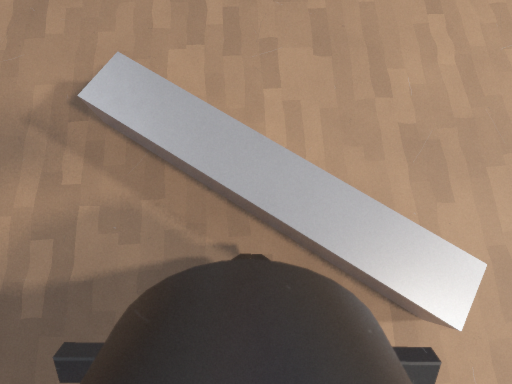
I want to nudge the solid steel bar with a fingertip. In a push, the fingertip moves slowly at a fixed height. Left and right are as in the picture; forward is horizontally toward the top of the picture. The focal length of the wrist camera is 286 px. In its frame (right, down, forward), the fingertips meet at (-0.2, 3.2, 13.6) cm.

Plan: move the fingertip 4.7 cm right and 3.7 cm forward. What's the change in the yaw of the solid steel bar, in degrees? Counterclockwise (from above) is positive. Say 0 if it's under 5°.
21

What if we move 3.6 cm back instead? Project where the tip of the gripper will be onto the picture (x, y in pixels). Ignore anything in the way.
(250, 341)
